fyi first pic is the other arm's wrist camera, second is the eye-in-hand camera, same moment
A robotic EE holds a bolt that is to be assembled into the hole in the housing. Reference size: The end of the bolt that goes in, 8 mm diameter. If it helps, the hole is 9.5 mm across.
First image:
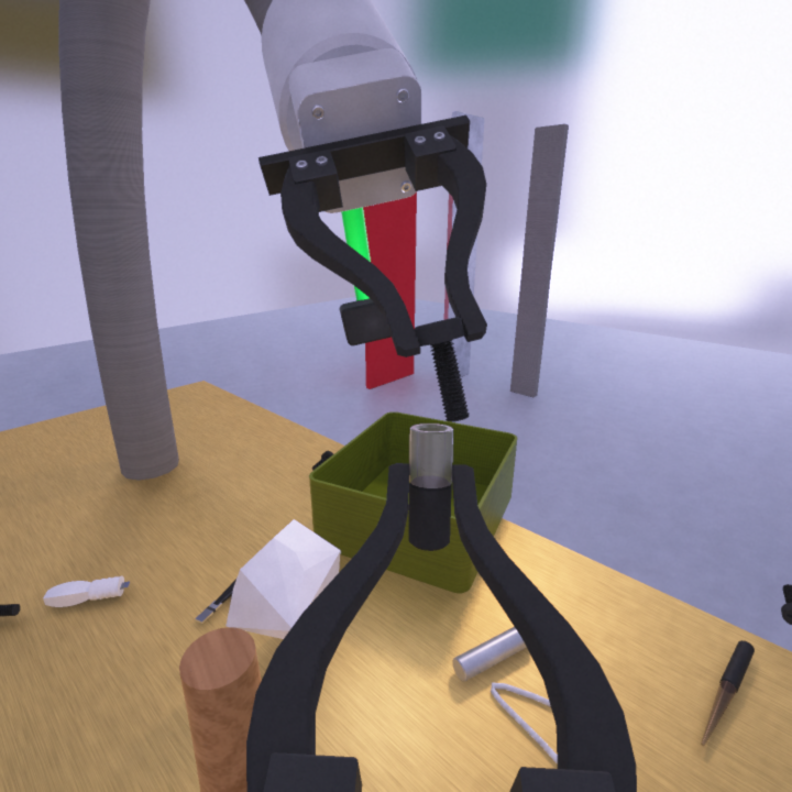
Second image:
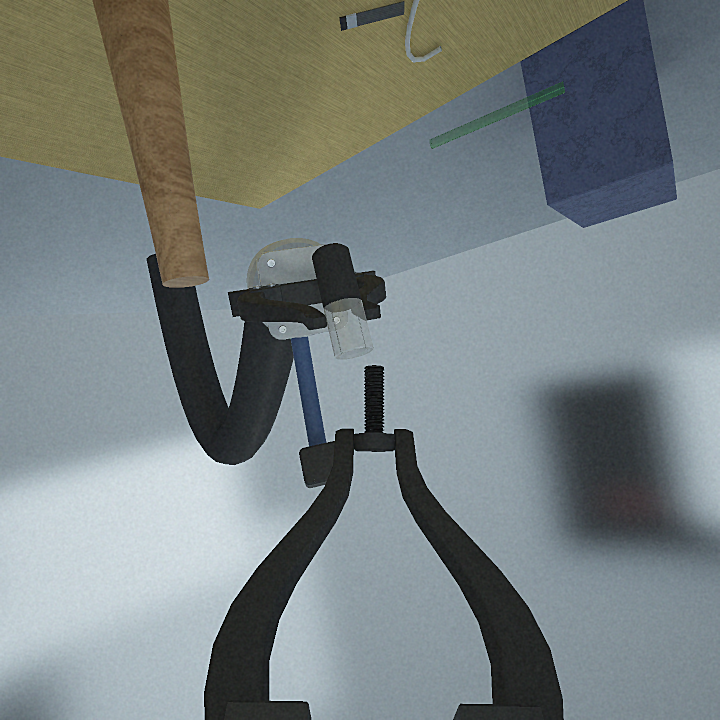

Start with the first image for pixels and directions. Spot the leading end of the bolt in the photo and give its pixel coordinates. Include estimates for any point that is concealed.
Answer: [457, 418]
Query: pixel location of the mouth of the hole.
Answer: [431, 427]
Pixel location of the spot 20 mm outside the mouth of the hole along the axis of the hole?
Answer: [433, 369]
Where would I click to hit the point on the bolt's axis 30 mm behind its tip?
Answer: [437, 327]
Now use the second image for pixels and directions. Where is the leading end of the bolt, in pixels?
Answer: [374, 367]
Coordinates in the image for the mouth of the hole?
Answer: [354, 353]
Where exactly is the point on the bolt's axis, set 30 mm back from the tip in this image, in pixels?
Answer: [374, 446]
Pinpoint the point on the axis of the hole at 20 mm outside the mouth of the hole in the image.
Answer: [367, 406]
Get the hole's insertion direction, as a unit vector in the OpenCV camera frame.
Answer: [-0.23, -0.95, 0.20]
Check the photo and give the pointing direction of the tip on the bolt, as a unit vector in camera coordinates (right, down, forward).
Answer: [0.01, -0.97, 0.23]
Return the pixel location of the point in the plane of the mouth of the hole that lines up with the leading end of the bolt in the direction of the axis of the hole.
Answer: [371, 355]
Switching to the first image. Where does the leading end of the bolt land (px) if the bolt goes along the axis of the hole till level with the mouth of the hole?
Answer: [457, 433]
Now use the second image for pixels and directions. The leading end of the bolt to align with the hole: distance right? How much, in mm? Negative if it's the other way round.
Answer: -6
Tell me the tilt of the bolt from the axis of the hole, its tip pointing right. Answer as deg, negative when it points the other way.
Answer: 14
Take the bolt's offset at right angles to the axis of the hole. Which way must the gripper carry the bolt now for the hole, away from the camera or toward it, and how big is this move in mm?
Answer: Toward the camera, 9 mm.
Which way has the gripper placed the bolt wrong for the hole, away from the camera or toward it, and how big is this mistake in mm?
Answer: Away from the camera, 9 mm.
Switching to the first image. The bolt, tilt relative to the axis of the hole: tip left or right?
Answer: right
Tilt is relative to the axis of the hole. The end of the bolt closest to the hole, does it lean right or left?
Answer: It leans right.
